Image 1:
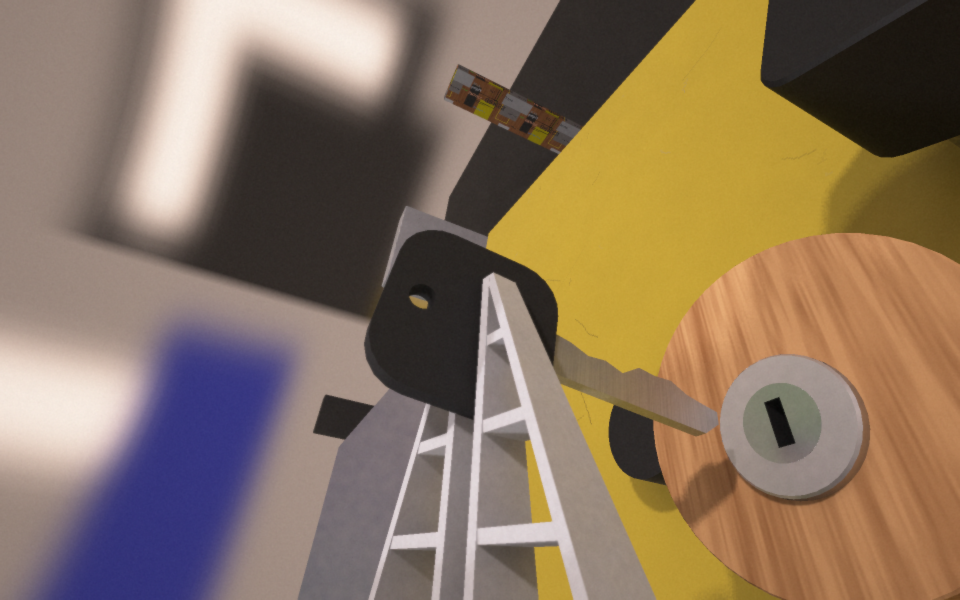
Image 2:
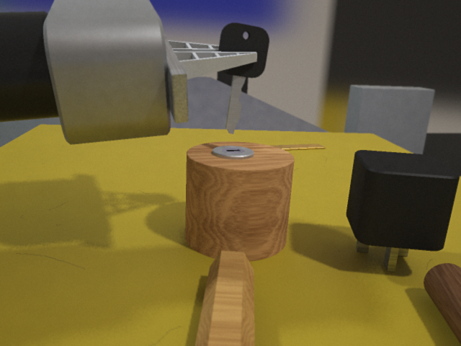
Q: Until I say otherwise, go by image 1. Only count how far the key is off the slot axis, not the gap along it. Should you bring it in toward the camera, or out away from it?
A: In toward the camera
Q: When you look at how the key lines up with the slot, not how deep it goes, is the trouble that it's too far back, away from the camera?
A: Yes
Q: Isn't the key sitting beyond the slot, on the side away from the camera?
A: Yes
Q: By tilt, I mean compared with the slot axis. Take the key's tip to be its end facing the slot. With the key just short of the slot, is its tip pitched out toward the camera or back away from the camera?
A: Out toward the camera
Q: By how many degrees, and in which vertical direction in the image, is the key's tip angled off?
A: 5° down
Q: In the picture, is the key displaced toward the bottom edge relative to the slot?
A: Yes
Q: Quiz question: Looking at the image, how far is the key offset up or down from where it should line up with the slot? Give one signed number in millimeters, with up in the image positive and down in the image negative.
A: -3 mm
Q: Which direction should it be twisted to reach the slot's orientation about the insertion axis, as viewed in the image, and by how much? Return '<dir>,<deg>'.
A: counterclockwise,2
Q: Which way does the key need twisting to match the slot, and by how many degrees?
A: Counterclockwise, 2°
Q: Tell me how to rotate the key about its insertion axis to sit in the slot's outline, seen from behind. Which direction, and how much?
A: Counterclockwise, 2 degrees
